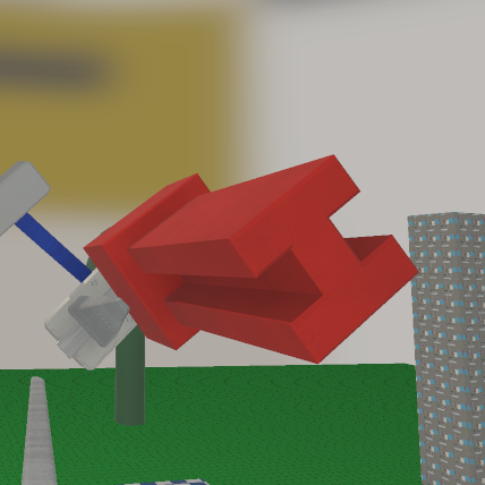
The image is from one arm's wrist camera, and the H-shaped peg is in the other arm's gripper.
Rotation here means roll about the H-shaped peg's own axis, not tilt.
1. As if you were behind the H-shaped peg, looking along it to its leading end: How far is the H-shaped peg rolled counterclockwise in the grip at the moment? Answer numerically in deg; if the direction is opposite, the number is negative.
7
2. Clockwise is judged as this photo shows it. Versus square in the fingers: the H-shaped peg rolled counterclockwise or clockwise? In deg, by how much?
Clockwise, 7°
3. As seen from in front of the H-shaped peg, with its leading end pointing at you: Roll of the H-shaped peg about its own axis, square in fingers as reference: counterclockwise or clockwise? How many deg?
Clockwise, 7°
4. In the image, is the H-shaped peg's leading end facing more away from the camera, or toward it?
Toward
